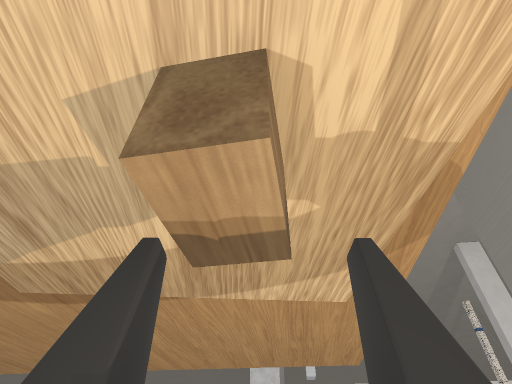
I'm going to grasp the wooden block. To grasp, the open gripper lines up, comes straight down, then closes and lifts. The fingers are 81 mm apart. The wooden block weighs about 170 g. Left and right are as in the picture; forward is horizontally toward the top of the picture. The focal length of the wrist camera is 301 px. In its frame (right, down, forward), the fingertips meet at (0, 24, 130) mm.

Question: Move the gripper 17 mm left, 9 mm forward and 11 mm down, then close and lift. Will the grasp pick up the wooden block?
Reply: Yes

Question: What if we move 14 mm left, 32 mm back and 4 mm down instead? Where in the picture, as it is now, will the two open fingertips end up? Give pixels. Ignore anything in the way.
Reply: (151, 272) and (307, 273)

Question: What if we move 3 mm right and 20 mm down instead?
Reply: (178, 211) and (348, 211)

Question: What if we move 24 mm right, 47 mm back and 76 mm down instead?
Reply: (233, 190) and (346, 190)

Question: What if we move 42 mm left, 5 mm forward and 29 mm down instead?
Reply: (87, 190) and (254, 190)
